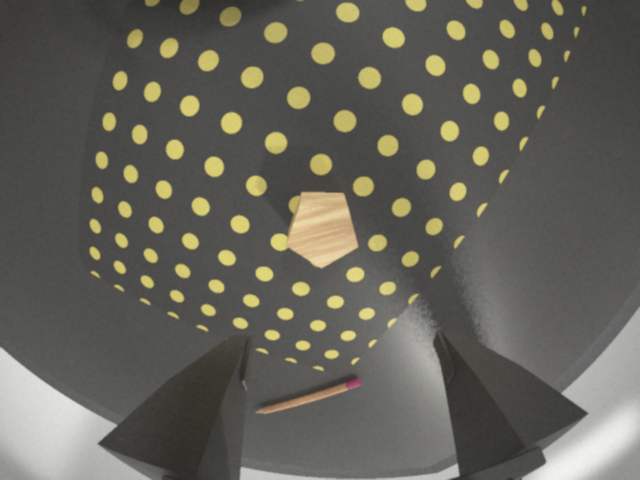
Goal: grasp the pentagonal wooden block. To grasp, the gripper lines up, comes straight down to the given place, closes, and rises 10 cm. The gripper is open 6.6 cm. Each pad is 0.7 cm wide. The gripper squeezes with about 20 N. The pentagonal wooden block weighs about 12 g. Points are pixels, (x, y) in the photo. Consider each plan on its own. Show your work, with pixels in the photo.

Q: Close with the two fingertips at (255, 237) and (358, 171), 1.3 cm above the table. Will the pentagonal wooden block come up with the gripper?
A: Way in: clear.
The fingers overlap it by 0.8 cm from their tips.
They meet a corner or a slope.
That's too steep for friction to hold.
Answer: No

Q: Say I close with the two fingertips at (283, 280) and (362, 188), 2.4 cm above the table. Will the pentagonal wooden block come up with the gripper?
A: Way in: clear.
Between the pads: nothing. They close 0.3 cm short of it.
Answer: No

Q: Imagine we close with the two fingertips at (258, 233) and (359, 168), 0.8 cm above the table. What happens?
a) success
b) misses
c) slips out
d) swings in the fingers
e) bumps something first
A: Way in: clear.
The fingers overlap it by 1.2 cm from their tips.
They meet a corner or a slope.
That's too steep for friction to hold.
Answer: c

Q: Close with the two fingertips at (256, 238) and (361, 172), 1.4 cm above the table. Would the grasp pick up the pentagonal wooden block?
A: Way in: clear.
The fingers overlap it by 0.7 cm from their tips.
They meet a corner or a slope.
That's too steep for friction to hold.
Answer: No.

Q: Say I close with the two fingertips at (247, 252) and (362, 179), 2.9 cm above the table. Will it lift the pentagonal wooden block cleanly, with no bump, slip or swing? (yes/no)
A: Way in: clear.
Between the pads: nothing. They close 0.8 cm short of it.
Answer: no

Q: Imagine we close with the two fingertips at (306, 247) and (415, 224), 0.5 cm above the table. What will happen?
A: Way in: a finger hits the pentagonal wooden block at (302, 256).
Answer: A finger hits the pentagonal wooden block on the way in.

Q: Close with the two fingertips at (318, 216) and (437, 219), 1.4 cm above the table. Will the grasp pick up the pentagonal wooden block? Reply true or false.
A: Way in: a finger hits the pentagonal wooden block at (316, 227).
Answer: false
